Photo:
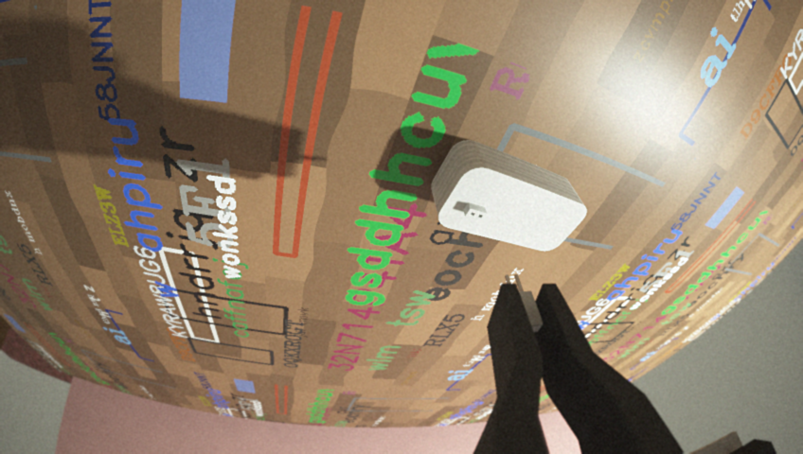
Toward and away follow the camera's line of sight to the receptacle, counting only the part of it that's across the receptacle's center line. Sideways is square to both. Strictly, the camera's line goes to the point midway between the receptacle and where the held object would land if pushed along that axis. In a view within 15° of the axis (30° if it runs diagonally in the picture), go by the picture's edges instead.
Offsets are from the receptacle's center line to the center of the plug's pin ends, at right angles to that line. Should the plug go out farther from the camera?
No
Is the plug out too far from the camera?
Yes
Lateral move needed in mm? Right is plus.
-4.6 mm
